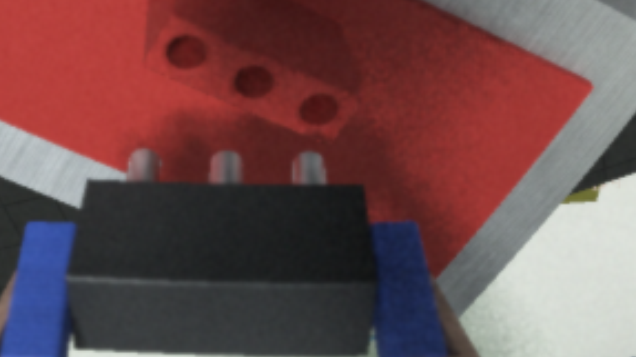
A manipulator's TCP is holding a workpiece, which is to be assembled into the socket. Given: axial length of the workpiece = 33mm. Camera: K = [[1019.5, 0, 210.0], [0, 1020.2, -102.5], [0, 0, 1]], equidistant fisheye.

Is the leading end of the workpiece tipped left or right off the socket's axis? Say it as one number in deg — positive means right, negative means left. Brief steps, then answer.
Leading end at x=226, y=163
30 mm back along its center line: x=221, y=306
If it were straight, that would be at x=234, y=310
The difference has a component of 12.8 px left
At about 8.12 px/mm, that's 12.8 / 8.12 = 1.6 mm
Its tail end leans asin(1.6 / 30) = 3° that way, so its leading end points right
So: 3
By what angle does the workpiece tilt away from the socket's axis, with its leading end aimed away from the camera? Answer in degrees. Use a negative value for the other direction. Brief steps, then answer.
Leading end at x=226, y=163
30 mm back along its center line: x=221, y=306
If it were straight, that would be at x=234, y=310
The difference has a component of 5.1 px toward the camera
At about 5.46 px/mm, that's 5.1 / 5.46 = 0.9 mm
Its tail end leans asin(0.9 / 30) = 2° that way, so its leading end points away from the camera
So: 2
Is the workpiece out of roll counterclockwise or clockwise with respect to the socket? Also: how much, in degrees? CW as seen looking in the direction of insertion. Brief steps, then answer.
Across its leading end, its midline runs from x=130, y=161 to x=323, y=164
Matched to the socket, that would run from x=140, y=124 to x=309, y=199
So it's rolled about 28° counterclockwise
So: 28° counterclockwise
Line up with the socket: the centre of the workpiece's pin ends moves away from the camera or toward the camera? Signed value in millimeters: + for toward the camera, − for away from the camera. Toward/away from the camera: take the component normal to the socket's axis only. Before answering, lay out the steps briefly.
Leading end at x=226, y=163, socket at x=254, y=84
Gap along the axis ≈ 14.6 mm
Pushed straight in, it lands at x=223, y=107
Its miss has a component of 19.8 px away from the camera
Scale that way ≈ 5.18 px/mm
Offset = 19.8 / 5.18 = 3.8 mm
So: 3.8
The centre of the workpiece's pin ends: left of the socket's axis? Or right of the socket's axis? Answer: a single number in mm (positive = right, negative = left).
-5.1
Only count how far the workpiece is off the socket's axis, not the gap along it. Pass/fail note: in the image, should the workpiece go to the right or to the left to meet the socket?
To the right
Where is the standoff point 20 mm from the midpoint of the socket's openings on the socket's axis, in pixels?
x=262, y=163
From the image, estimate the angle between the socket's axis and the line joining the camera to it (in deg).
34
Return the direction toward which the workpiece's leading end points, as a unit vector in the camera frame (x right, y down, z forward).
[0.04, -0.37, 0.93]
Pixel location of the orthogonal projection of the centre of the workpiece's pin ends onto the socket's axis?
x=259, y=140
